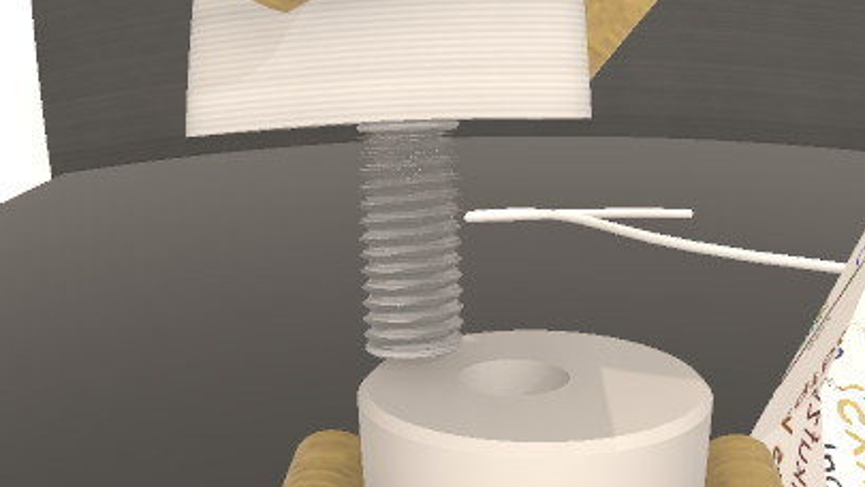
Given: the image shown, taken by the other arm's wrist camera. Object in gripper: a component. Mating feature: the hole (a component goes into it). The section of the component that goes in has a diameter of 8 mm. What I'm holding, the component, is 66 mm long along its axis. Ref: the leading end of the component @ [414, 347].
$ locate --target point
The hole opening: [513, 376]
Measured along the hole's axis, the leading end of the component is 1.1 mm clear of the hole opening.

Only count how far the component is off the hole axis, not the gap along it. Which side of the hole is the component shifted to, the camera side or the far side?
The far side, 4 mm.
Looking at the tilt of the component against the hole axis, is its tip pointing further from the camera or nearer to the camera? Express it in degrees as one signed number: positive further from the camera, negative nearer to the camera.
-3
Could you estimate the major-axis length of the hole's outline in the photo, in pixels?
112
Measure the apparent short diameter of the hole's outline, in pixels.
36
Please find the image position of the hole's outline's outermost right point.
[569, 375]
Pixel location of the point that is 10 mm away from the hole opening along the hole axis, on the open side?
[514, 246]
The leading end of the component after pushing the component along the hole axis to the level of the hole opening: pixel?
[415, 361]
